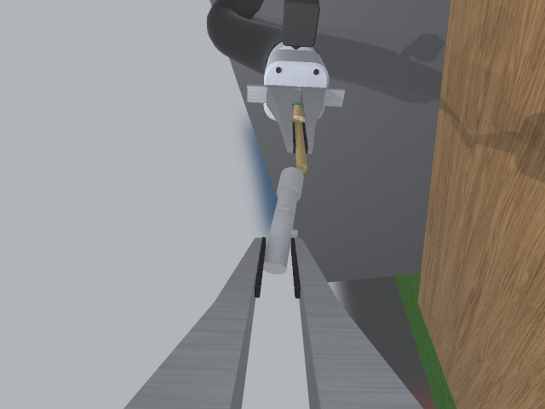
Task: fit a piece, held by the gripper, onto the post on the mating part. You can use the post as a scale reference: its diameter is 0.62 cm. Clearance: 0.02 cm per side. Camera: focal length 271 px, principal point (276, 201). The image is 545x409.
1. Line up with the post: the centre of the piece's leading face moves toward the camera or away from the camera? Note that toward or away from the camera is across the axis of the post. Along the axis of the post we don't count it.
Toward
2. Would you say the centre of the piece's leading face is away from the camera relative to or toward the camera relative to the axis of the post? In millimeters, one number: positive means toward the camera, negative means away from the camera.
-2.5
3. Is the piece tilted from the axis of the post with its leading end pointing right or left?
Right
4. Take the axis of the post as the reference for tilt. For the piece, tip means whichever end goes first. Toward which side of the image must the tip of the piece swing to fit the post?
Left
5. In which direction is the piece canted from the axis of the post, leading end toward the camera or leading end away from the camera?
Toward
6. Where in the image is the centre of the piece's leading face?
(292, 175)
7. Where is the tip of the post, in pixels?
(302, 168)
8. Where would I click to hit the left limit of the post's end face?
(296, 169)
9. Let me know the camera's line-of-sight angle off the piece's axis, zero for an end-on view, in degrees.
42.7
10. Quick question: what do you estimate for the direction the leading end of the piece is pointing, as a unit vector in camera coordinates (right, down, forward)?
[0.17, -0.73, 0.66]
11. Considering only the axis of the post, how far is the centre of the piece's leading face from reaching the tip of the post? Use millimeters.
2.5 mm
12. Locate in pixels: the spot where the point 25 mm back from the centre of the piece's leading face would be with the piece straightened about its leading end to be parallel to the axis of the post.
(293, 203)
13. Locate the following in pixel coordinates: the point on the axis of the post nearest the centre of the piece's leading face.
(302, 171)
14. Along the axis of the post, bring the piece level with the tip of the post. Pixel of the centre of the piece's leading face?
(292, 173)
